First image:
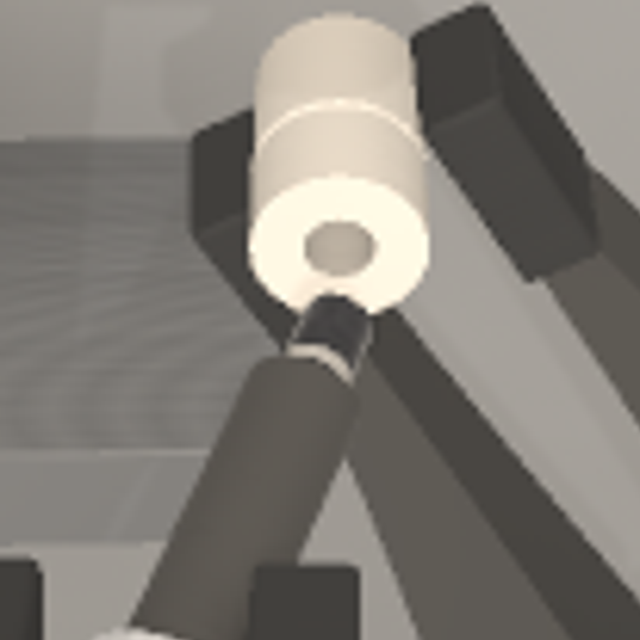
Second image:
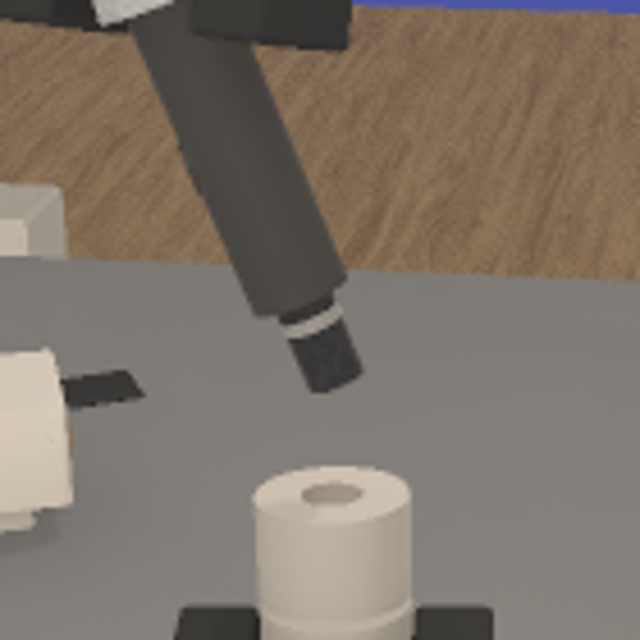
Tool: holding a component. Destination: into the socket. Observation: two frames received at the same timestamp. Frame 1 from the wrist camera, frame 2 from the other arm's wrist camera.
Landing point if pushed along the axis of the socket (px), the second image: (340, 489)
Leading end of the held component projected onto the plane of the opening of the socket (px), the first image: (340, 235)
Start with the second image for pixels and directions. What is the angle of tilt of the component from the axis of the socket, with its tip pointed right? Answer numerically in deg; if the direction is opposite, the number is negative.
+20
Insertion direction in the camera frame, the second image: [0.01, 0.94, 0.33]
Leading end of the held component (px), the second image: (337, 380)
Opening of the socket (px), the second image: (332, 494)
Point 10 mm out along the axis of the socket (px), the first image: (339, 327)
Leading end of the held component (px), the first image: (340, 317)
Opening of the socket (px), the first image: (339, 248)
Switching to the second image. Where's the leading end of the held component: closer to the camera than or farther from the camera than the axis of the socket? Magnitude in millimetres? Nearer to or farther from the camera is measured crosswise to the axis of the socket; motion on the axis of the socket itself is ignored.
Farther, 1 mm
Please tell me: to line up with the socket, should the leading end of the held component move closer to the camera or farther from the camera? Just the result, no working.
Closer
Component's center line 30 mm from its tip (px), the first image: (202, 619)
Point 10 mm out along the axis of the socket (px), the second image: (328, 389)
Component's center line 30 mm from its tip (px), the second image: (203, 67)
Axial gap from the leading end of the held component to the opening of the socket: 10 mm
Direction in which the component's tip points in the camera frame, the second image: [0.36, 0.89, 0.30]
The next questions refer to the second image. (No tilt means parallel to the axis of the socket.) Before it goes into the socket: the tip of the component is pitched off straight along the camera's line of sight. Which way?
Toward the lens
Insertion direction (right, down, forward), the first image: [-0.01, -0.62, 0.78]
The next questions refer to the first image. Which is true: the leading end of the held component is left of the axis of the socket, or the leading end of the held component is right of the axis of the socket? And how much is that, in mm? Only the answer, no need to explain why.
0 mm
